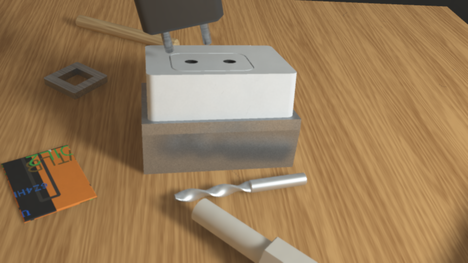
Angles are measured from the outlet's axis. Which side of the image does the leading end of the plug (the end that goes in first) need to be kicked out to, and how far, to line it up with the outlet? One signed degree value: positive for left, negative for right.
11°

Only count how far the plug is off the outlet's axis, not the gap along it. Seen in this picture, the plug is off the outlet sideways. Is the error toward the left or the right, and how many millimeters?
Toward the left, 10.8 mm

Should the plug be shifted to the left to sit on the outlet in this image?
No

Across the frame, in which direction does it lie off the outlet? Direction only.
left

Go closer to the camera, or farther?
Closer.

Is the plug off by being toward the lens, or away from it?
Away from the lens, 3.3 mm.

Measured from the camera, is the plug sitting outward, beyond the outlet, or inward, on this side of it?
Outward

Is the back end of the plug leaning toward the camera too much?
Yes
